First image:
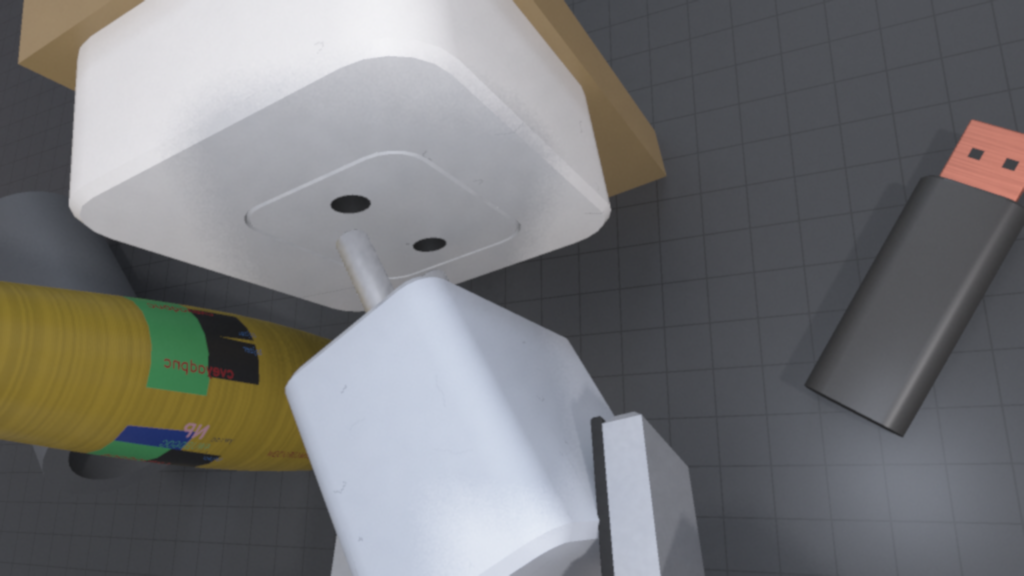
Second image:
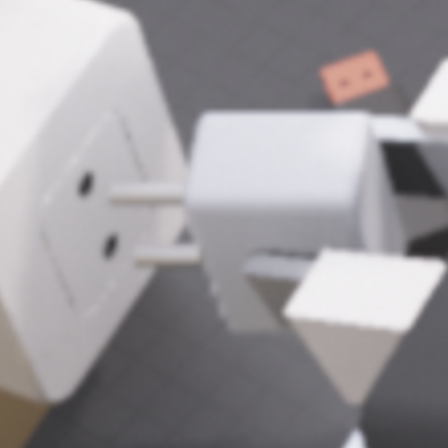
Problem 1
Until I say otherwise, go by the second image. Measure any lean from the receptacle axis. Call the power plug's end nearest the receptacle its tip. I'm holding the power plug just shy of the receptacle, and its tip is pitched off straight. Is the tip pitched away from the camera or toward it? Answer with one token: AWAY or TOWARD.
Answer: TOWARD

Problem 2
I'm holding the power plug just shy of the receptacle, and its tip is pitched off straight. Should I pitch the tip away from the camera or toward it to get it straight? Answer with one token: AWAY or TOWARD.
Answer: AWAY

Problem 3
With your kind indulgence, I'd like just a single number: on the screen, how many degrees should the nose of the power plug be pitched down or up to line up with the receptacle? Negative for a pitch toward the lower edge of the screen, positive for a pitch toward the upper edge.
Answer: +18°
